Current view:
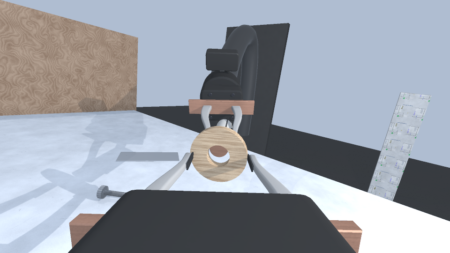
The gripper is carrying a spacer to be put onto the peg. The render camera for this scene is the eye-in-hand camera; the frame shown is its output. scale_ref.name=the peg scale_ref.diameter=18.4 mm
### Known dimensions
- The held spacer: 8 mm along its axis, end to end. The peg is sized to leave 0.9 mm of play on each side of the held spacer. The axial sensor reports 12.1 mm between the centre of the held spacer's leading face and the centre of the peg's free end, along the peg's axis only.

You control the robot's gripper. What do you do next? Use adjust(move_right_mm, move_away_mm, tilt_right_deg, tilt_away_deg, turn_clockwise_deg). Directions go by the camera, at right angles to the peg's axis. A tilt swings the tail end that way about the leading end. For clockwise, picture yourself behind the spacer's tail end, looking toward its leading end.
adjust(-1.7, 0.4, 5, -5, 0)
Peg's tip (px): [219, 148]
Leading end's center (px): [219, 152]
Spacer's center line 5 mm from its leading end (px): [218, 154]
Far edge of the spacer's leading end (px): [214, 176]
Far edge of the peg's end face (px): [216, 156]
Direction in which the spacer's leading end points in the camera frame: [0.16, -0.28, 0.95]
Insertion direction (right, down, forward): [0.05, -0.22, 0.97]
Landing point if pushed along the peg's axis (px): [220, 148]
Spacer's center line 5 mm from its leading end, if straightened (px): [219, 154]
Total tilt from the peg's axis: 7.2°
